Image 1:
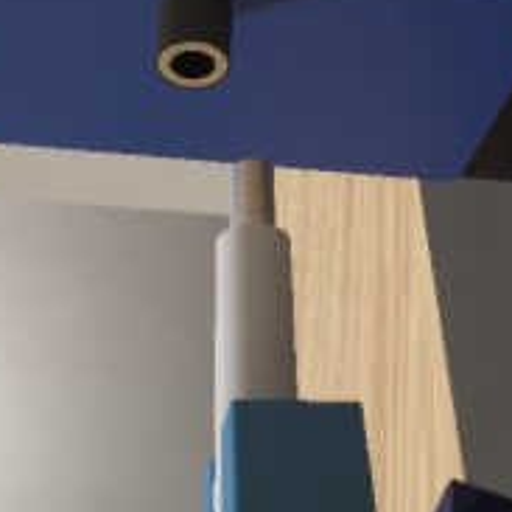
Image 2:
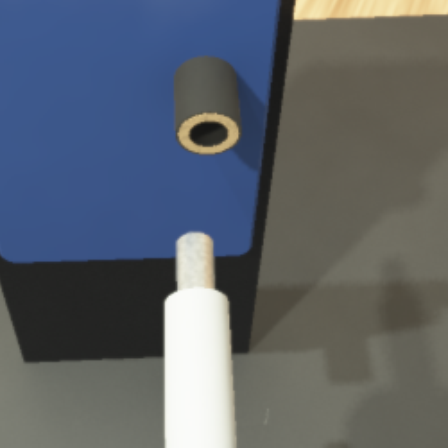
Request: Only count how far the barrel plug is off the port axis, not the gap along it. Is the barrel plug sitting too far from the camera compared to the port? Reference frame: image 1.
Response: Yes

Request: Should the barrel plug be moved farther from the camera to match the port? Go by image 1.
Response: No

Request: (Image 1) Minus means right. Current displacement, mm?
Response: -8.1 mm

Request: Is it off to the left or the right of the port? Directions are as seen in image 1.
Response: right
